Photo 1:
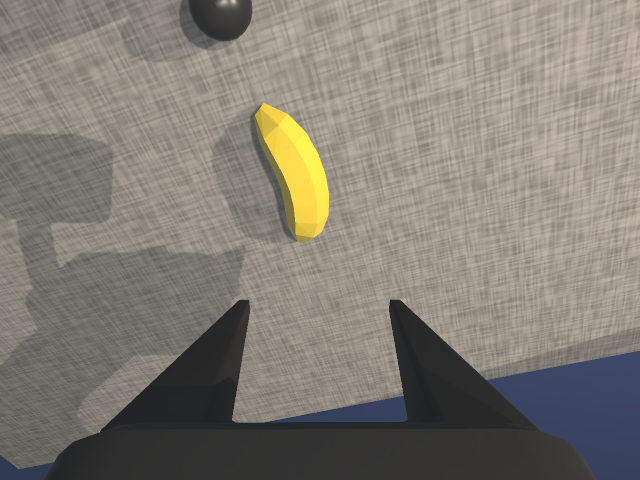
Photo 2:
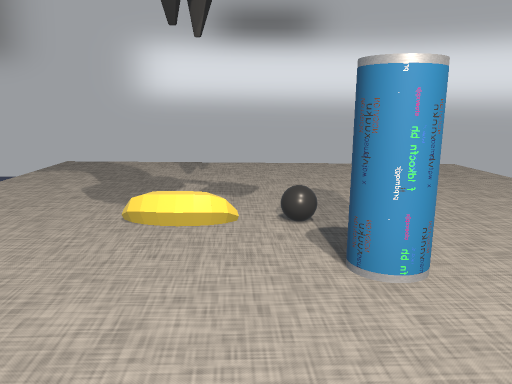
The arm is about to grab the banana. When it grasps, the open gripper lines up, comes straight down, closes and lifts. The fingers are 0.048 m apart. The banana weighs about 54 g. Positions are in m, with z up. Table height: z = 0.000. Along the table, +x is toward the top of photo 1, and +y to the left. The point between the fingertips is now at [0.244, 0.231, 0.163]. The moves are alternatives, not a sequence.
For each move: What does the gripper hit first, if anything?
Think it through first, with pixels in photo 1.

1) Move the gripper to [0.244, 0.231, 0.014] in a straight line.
Path of the gripper's tip: [319, 304] to [319, 159]
Height above the table: 0.163 m to 0.014 m
After 0.136 m, a finger hits the banana at [282, 169].
Answer: The banana

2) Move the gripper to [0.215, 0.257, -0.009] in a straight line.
Path of the gripper's tip: [319, 304] to [285, 185]
Height above the table: 0.163 m to -0.009 m
After 0.146 m, a finger hits the banana at [323, 198].
Answer: The banana

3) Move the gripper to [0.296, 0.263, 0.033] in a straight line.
Path of the gripper's tip: [319, 304] to [263, 80]
Height above the table: 0.163 m to 0.033 m
Nothing is in the way.
Answer: Nothing
